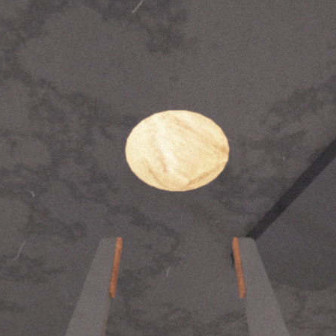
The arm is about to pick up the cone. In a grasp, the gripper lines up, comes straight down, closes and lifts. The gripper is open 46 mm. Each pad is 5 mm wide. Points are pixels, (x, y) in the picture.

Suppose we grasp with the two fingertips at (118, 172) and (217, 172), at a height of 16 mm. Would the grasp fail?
Yes
